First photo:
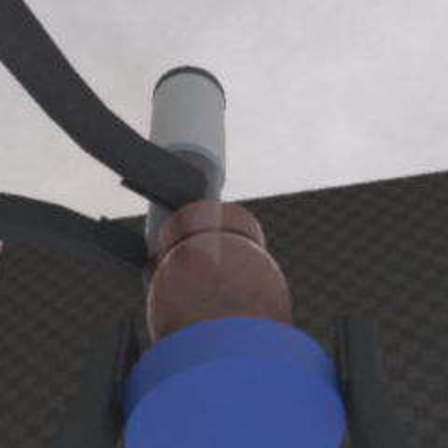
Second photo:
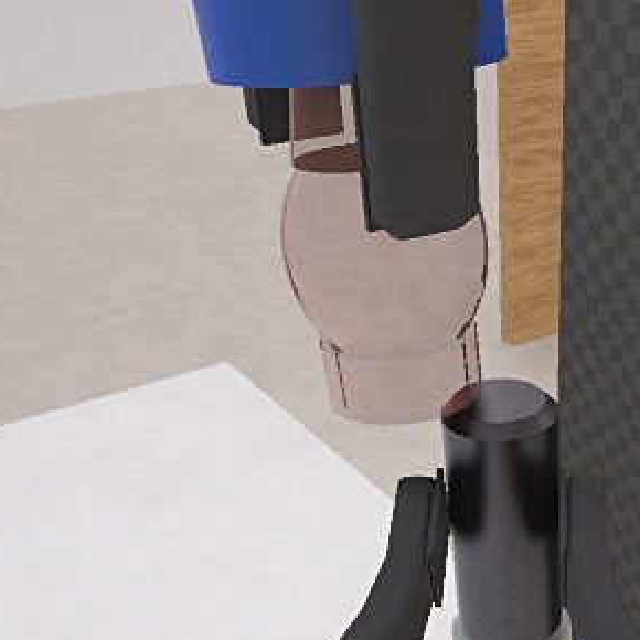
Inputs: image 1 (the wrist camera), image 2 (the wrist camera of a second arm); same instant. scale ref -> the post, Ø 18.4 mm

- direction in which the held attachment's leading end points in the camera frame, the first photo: [-0.12, -0.69, 0.71]
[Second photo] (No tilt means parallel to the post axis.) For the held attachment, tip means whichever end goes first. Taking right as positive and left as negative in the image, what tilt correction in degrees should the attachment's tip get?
-2°
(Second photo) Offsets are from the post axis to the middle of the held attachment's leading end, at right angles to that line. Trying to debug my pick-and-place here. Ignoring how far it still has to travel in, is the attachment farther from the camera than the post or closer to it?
Farther
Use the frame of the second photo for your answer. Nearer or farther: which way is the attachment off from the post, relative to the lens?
Farther
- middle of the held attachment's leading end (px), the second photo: [407, 393]
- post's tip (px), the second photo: [498, 399]
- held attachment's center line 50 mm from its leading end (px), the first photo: [233, 412]
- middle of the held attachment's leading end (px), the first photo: [210, 243]
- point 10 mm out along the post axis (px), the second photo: [495, 339]
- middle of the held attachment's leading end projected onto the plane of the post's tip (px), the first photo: [210, 240]
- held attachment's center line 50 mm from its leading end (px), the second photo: [355, 31]
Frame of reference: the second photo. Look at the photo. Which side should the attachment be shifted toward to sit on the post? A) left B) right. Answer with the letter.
B
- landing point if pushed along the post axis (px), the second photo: [407, 400]
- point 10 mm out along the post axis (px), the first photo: [180, 312]
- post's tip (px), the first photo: [181, 283]
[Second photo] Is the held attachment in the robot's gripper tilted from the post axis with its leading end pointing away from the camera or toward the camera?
toward
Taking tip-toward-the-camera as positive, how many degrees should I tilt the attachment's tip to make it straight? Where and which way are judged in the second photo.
-4 degrees
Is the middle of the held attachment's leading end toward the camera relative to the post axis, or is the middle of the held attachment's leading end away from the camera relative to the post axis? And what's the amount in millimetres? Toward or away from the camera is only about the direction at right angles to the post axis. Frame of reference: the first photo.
toward, 12.5 mm
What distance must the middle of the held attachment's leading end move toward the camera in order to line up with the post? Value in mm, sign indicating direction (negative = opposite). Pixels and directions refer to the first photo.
-12.5
